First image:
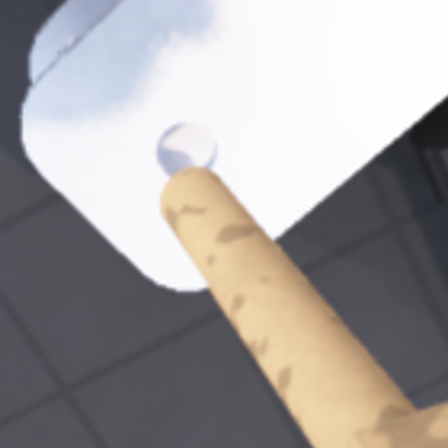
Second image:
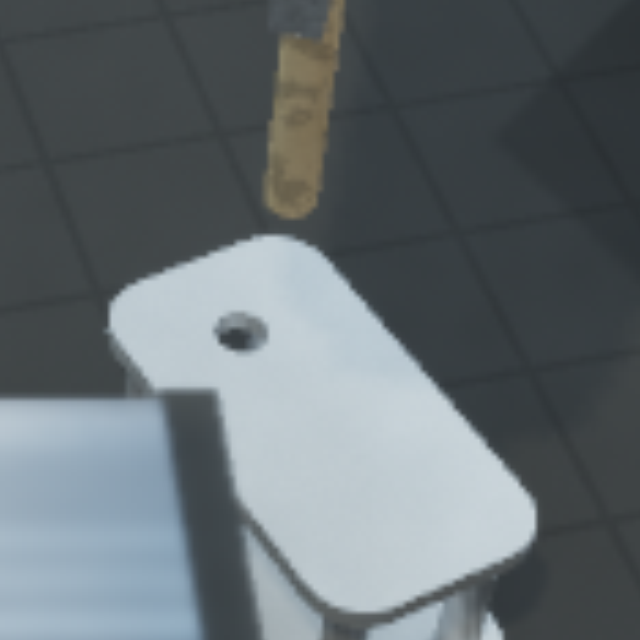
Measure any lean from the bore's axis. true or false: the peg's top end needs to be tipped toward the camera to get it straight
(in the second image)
false
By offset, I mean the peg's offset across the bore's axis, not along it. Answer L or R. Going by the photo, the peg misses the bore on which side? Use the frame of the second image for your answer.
R
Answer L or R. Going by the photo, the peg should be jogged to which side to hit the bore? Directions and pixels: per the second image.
L
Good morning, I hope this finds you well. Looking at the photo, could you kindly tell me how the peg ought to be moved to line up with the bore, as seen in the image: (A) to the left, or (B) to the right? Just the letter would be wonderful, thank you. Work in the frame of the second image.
A
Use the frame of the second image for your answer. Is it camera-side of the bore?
No.
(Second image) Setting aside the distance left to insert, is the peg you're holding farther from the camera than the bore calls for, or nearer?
Farther
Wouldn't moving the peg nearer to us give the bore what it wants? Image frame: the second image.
Yes
